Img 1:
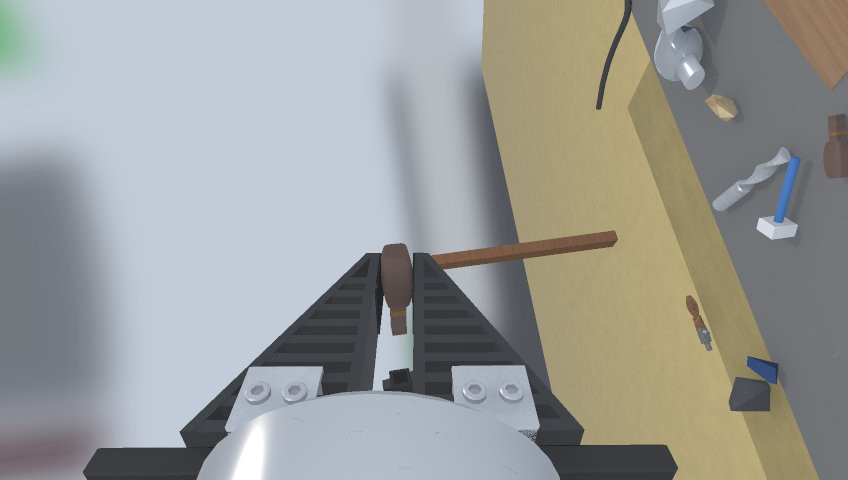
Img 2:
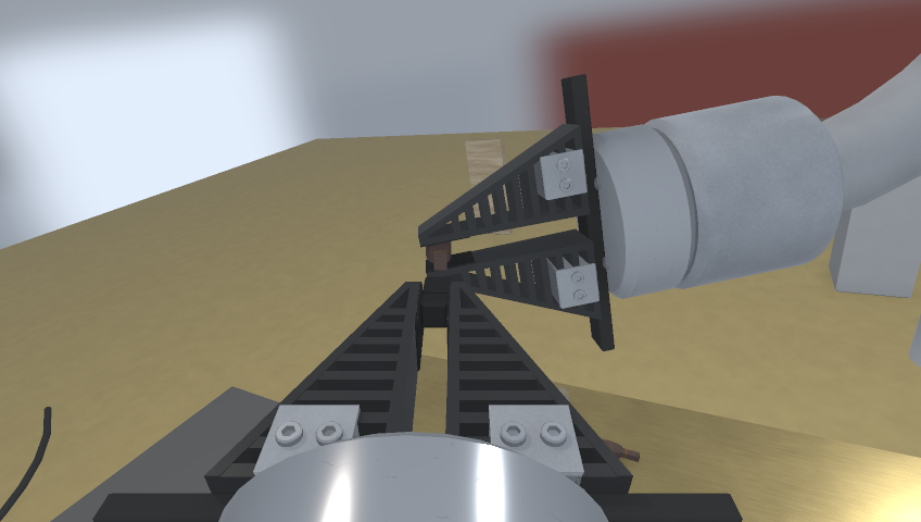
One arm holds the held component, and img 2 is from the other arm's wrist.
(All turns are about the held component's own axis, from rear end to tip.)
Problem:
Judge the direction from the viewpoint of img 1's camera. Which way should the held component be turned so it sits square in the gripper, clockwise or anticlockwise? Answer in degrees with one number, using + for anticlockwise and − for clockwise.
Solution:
-11
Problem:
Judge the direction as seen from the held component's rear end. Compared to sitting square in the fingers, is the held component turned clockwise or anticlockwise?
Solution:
Anticlockwise
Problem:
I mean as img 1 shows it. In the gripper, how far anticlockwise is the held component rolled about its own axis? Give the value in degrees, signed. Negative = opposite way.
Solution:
11
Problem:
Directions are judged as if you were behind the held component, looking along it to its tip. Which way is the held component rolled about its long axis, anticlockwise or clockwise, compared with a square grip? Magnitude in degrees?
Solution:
11 degrees anticlockwise
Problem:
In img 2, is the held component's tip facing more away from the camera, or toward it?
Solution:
Toward
